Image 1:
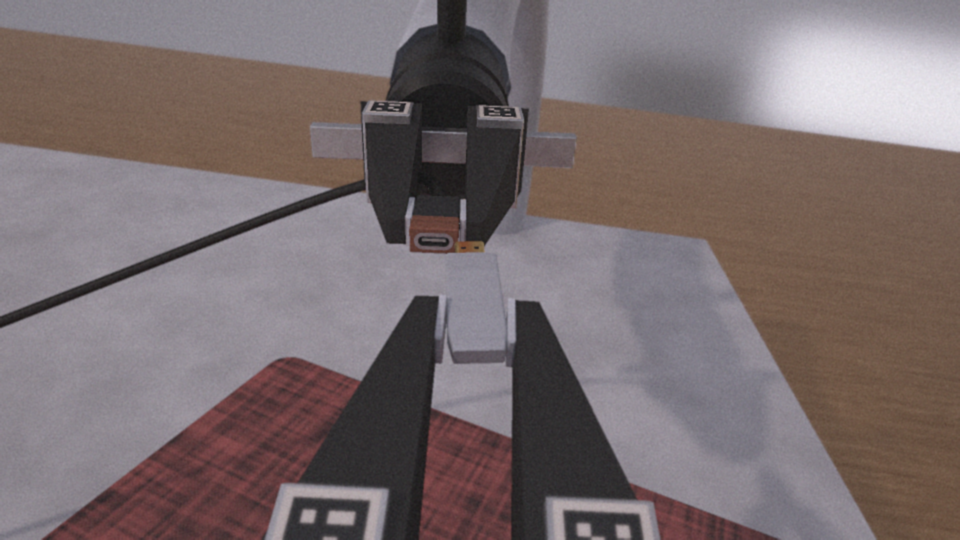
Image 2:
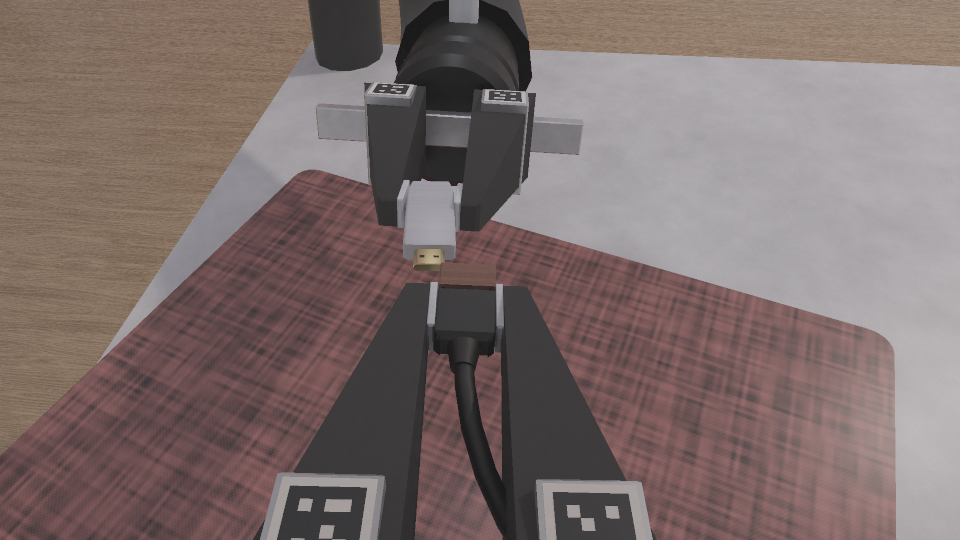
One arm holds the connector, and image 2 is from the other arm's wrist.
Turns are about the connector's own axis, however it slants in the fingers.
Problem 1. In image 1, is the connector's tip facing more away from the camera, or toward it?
Away

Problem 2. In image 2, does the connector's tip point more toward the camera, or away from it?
Toward
